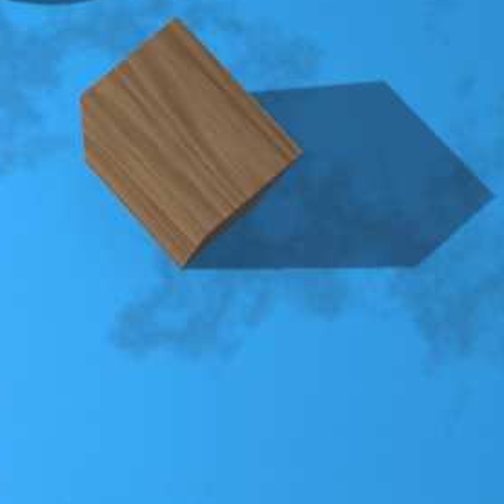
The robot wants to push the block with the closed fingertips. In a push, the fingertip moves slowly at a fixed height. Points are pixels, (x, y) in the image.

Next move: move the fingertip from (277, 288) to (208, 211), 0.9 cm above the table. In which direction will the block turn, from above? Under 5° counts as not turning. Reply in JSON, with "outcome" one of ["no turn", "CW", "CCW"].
{"outcome": "no turn"}
